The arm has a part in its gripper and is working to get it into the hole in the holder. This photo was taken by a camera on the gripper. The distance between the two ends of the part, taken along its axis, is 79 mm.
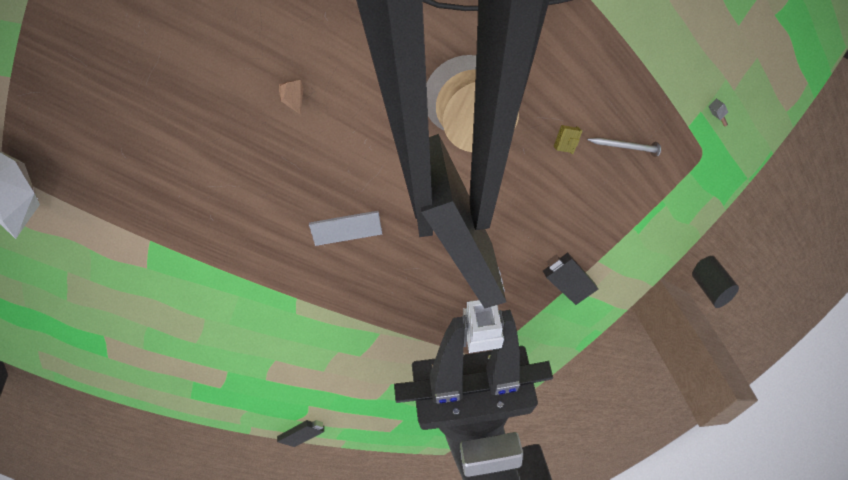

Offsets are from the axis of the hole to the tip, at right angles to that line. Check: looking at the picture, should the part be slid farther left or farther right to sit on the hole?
Farther left
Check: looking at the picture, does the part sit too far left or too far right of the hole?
Too far right
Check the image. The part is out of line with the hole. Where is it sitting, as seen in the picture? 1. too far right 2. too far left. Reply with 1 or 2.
1
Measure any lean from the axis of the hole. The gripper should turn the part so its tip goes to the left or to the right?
So the tip goes to the left.
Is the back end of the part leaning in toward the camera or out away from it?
toward
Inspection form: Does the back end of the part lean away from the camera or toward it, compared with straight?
The back end leans 5.9° toward the camera.
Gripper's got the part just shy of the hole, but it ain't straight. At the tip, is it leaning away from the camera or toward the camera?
Away
